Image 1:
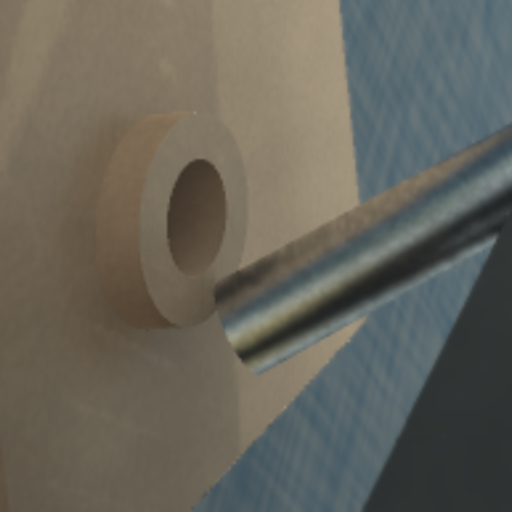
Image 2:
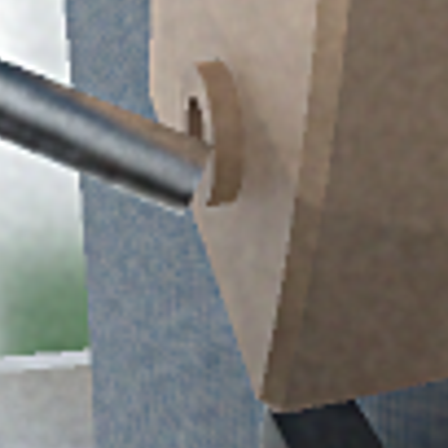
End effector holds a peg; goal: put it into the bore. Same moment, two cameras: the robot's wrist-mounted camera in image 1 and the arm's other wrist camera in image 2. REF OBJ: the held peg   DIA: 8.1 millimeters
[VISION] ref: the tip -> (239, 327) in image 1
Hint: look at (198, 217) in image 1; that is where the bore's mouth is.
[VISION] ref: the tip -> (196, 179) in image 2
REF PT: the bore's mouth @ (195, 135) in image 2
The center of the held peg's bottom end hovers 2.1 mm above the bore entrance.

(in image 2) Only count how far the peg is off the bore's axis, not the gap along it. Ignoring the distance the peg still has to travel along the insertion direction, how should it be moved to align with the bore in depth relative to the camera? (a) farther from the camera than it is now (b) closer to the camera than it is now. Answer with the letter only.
a
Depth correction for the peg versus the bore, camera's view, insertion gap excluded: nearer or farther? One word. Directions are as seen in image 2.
farther
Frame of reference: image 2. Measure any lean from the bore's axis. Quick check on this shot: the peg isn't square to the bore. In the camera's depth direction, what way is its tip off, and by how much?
Toward the camera, 7°
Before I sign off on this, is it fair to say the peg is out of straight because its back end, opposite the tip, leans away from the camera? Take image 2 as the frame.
Yes
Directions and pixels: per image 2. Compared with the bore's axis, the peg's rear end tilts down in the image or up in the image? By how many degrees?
Up, 28 degrees
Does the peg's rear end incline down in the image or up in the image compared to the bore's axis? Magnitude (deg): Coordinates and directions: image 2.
Up, 28 degrees
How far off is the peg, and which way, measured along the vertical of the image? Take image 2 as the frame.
4.9 mm toward the bottom
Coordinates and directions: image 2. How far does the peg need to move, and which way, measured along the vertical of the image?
4.9 mm toward the top
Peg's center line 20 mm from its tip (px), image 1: (465, 203)
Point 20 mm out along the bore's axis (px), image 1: (440, 205)
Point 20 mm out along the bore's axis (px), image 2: (22, 152)
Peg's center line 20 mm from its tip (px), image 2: (25, 109)
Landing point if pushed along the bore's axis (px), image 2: (216, 177)
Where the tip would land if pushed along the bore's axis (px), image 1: (214, 328)
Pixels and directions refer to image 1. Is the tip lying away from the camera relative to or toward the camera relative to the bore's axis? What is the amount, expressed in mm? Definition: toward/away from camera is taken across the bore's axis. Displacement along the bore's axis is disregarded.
Away, 3.8 mm
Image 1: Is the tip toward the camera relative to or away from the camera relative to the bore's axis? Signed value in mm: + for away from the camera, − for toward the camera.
3.8
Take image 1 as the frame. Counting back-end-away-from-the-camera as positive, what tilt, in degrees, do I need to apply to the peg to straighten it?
-11 degrees
